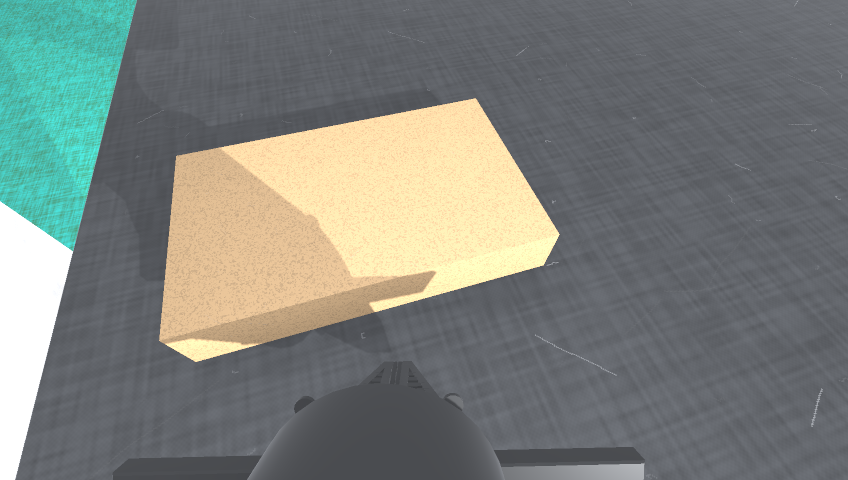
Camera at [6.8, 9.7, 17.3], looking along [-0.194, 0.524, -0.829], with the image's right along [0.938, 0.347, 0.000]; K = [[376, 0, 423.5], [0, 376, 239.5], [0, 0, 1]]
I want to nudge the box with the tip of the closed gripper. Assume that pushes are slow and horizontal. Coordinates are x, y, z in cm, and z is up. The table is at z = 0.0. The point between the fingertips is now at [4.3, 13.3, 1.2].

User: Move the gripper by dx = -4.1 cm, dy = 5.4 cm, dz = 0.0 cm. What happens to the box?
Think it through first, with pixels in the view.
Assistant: The push goes from [398, 371] to [364, 242].
In the view, it goes mostly up.
The center of mass is at [357, 209].
The push's line passes through the center of mass.
Pushing up, through the center of mass, slides it with almost no turn.
Answer: It slides along with almost no turn.

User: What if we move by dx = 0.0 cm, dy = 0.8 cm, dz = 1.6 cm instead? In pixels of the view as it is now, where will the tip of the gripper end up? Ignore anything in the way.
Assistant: [403, 341]

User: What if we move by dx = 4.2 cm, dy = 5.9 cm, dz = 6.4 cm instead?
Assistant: [568, 195]

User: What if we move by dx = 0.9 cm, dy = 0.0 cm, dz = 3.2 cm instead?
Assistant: [417, 355]

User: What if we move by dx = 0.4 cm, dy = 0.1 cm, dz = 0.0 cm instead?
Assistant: [408, 371]

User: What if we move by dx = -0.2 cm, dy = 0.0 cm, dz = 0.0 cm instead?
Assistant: [393, 369]
